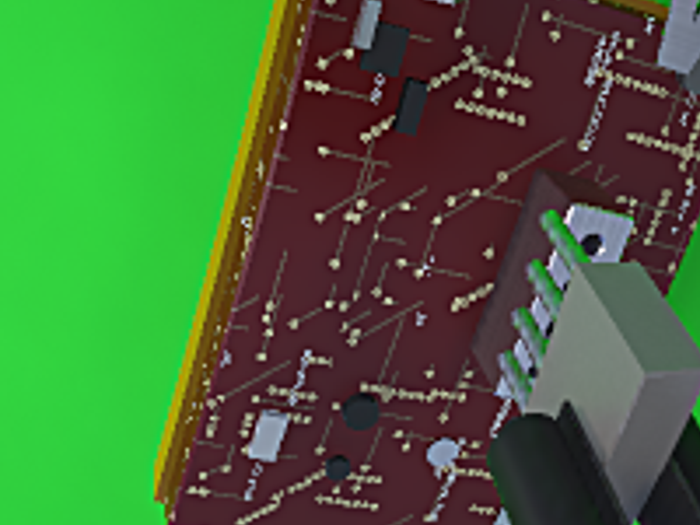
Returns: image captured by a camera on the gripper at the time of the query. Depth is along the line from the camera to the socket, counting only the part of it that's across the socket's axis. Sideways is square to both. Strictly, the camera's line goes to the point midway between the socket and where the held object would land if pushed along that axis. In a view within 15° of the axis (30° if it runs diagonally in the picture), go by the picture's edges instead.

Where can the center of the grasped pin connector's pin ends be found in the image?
[527, 293]

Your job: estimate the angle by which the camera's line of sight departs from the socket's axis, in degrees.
37°

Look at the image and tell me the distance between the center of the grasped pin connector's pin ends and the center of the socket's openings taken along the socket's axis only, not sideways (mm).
19.2 mm

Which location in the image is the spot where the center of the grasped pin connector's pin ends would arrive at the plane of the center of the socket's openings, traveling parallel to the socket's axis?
[486, 236]

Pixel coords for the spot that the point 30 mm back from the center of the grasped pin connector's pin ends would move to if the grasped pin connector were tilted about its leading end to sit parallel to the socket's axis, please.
[612, 415]

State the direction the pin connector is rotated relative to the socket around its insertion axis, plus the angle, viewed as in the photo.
counterclockwise, 10°

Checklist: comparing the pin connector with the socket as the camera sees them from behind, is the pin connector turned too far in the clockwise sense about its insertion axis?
No

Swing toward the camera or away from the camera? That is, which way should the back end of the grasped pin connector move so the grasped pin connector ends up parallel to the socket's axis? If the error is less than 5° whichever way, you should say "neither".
toward

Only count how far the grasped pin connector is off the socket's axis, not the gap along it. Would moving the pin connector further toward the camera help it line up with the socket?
No
